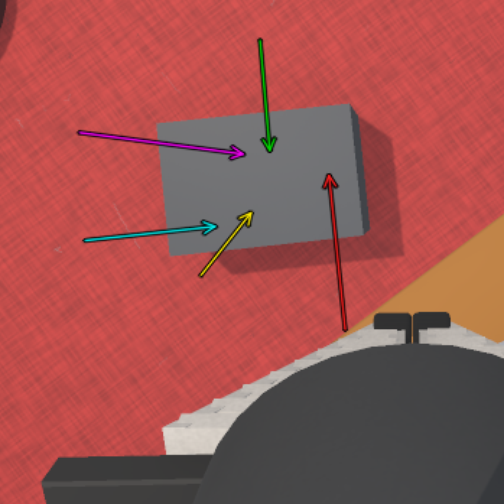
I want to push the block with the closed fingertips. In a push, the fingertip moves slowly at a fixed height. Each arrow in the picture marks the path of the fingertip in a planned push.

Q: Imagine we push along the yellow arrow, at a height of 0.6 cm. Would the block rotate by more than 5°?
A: Yes
